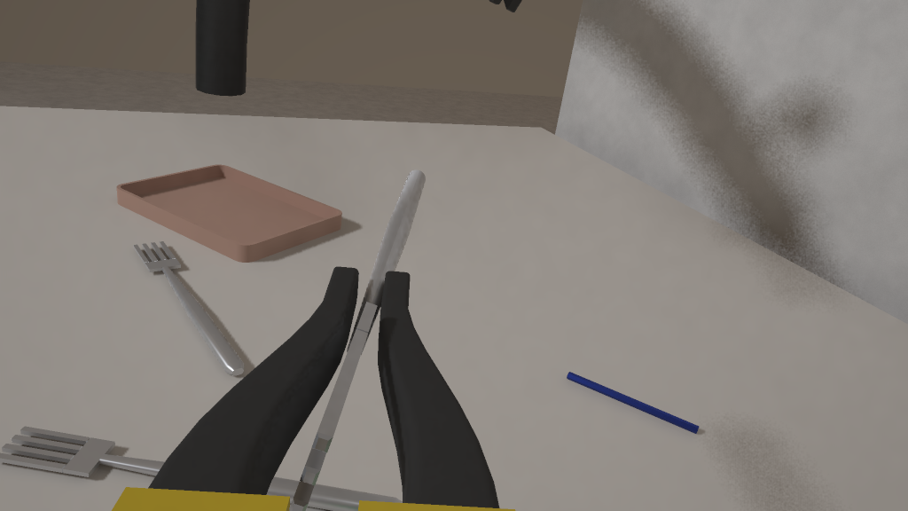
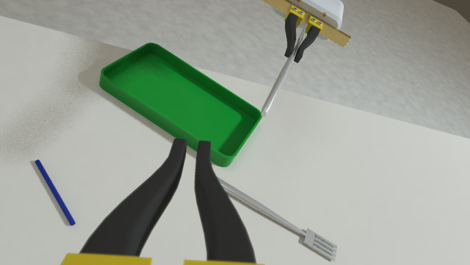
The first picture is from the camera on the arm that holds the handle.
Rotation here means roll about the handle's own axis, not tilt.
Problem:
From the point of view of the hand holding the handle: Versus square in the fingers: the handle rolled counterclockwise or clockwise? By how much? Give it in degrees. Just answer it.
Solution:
14.5° clockwise
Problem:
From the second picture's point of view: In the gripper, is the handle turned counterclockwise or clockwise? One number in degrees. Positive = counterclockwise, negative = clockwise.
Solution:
+14.5
